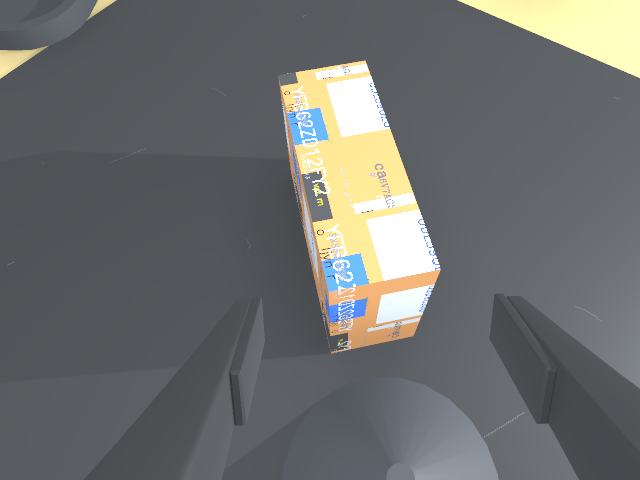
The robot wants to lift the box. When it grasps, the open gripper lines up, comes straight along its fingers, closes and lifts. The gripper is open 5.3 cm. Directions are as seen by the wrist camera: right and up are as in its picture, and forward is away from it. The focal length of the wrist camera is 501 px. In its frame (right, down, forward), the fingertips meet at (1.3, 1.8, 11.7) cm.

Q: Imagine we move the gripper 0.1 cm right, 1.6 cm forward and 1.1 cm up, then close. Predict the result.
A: The fingers miss it, and close on air.

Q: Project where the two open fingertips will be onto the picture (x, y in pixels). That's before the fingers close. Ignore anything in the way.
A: (273, 267) and (473, 264)

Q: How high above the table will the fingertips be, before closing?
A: 6.2 cm

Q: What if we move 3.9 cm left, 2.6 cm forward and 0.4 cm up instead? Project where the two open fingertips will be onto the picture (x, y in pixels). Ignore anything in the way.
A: (137, 291) and (322, 288)

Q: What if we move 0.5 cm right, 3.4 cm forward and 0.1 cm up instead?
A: (291, 298) and (468, 296)

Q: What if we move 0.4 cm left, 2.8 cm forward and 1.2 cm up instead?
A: (260, 262) and (443, 259)

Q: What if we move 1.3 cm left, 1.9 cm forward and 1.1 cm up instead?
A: (225, 265) and (419, 263)
